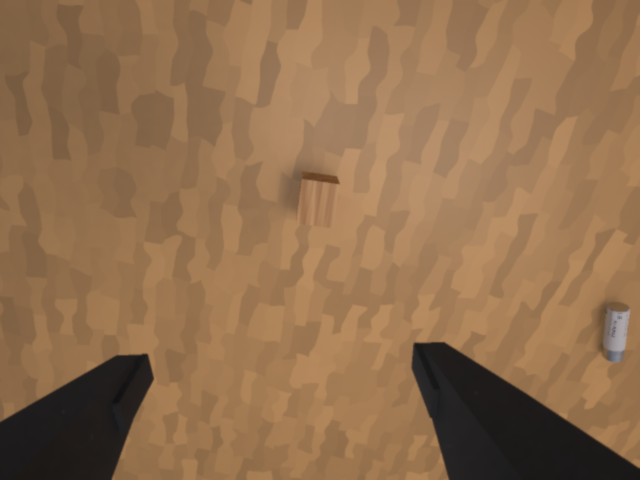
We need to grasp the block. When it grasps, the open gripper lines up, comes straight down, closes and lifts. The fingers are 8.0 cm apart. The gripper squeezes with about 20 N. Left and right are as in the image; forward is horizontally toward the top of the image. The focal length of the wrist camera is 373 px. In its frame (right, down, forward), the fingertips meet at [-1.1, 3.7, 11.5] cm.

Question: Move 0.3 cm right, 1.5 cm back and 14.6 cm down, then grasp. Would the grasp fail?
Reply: Yes

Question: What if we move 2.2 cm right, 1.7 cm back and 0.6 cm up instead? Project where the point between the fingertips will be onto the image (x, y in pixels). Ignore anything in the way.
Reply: [355, 413]

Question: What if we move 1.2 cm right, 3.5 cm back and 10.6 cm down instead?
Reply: [314, 287]
